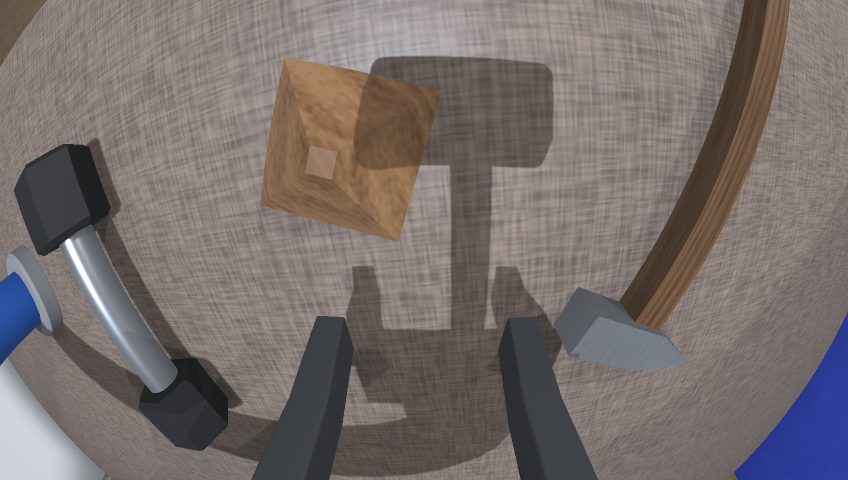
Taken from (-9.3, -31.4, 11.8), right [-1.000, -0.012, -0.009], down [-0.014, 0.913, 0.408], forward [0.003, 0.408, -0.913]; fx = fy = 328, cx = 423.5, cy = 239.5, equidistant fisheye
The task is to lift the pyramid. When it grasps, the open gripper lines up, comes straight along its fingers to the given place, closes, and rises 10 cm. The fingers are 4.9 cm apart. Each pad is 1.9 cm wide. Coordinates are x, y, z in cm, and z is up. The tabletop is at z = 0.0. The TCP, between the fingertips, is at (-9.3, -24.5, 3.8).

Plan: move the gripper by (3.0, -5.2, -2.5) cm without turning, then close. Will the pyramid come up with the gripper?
No
